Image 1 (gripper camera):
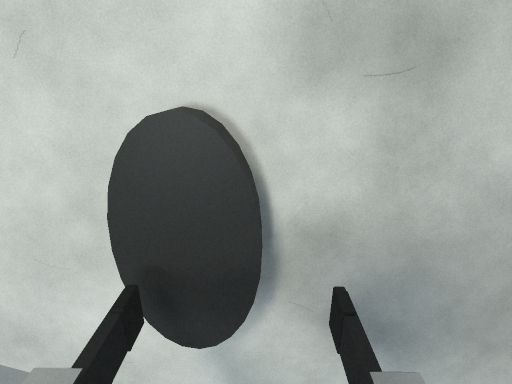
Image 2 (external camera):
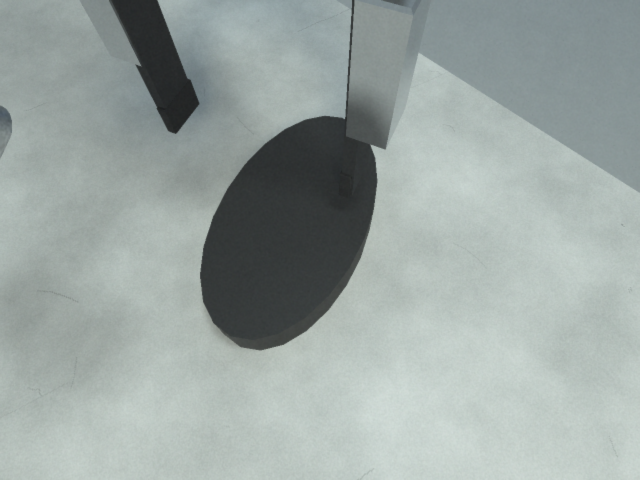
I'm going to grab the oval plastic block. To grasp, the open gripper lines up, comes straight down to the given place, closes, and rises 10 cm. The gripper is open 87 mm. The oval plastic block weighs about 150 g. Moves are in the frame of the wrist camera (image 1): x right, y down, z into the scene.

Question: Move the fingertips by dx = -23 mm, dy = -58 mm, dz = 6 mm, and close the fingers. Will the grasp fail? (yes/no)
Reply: no

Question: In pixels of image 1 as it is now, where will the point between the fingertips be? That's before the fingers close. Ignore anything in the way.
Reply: (189, 179)

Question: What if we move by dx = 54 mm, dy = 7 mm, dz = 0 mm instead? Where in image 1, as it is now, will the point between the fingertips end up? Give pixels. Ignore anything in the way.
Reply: (353, 319)

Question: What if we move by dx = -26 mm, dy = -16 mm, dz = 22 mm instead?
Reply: (190, 259)

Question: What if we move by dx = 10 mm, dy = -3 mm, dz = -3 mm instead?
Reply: (257, 301)

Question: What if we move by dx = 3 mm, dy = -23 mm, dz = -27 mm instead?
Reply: (239, 270)

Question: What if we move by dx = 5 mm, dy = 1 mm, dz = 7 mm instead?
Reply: (247, 301)

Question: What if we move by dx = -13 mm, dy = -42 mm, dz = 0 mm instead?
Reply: (208, 214)
